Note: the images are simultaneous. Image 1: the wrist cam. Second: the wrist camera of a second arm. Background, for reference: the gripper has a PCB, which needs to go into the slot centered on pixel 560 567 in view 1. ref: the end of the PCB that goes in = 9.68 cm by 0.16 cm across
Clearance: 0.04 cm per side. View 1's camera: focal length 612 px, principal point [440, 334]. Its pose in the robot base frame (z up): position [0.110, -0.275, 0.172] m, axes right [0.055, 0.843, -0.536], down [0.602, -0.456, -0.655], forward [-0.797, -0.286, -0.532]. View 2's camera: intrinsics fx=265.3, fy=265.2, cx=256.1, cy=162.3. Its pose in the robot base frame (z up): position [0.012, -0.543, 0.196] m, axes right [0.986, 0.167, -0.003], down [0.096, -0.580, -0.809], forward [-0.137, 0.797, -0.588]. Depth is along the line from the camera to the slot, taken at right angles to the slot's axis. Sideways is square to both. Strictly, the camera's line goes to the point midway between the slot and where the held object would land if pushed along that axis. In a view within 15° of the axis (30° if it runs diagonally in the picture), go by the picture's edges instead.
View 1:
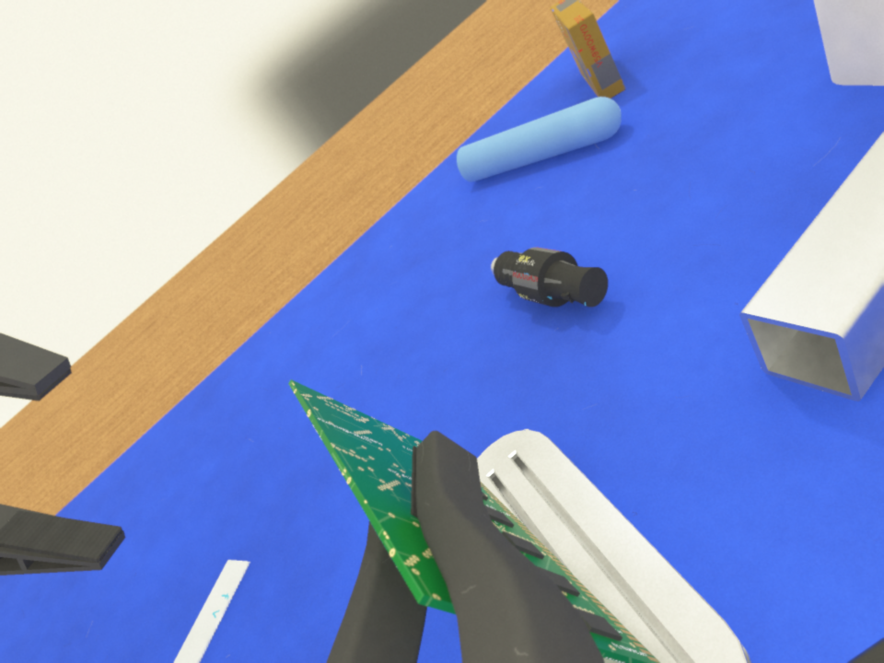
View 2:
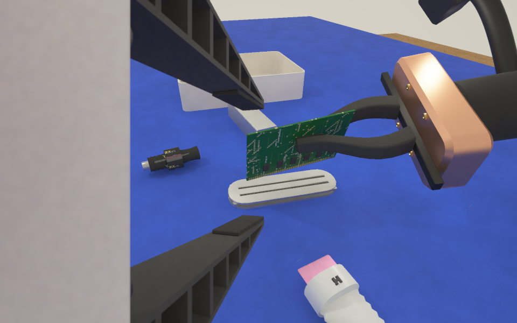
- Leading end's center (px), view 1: [533, 538]
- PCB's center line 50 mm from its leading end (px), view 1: [388, 478]
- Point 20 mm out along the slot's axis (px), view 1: [530, 535]
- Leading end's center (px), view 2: [292, 168]
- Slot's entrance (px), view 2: [285, 188]
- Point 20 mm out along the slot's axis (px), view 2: [286, 173]
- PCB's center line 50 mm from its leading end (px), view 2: [300, 134]
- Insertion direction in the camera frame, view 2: [0.00, 0.81, 0.59]
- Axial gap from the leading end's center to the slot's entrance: 25.1 mm
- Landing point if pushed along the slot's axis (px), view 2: [290, 186]
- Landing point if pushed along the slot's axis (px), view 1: [572, 579]

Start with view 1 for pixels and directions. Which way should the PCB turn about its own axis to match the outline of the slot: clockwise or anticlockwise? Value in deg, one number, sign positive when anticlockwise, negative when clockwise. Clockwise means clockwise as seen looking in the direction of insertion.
-7

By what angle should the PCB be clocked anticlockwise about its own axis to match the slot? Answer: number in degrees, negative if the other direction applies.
-7

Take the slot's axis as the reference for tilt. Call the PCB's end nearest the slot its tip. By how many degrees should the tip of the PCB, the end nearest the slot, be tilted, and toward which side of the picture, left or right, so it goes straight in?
17° to the left

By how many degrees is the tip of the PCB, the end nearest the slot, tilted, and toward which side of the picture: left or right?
17° to the right

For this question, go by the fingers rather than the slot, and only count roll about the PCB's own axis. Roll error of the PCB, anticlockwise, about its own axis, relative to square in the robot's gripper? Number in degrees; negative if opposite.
19

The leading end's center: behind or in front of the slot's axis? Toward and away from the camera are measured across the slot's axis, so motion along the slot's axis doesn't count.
In front

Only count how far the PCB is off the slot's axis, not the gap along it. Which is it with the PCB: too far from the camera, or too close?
Too close to the camera, 5.5 mm.

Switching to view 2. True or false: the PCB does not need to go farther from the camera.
True

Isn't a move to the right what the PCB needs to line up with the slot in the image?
No
